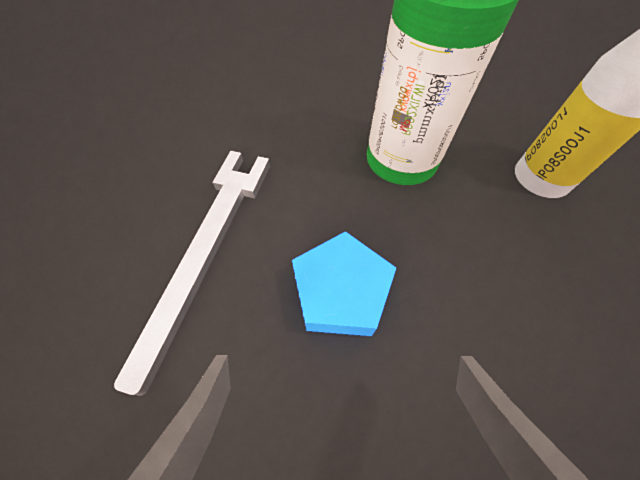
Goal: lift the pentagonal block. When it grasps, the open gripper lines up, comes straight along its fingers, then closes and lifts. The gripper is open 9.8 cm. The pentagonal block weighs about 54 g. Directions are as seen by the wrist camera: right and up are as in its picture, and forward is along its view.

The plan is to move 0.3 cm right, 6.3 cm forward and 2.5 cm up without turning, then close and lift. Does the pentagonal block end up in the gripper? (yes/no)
yes

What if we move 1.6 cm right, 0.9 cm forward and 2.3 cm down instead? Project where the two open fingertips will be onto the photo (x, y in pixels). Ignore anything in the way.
[270, 414] and [483, 415]

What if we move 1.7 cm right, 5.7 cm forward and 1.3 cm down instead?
[284, 352] and [444, 353]
